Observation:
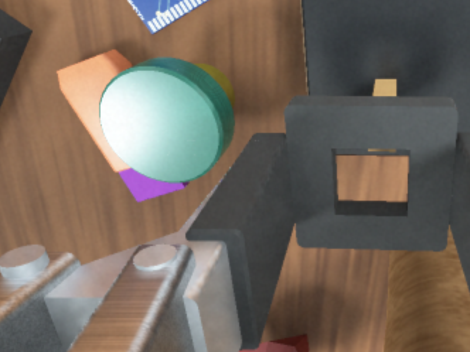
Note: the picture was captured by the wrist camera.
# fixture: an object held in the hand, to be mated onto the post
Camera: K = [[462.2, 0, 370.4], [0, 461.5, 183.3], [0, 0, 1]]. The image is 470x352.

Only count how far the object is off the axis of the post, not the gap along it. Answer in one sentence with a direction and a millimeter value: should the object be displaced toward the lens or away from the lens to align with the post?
It should be displaced 4.0 mm toward the lens.
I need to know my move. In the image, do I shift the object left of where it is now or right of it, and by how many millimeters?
Right of it, 1.4 mm
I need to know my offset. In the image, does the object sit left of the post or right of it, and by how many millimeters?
Left of it, 1.4 mm
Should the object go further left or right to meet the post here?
right
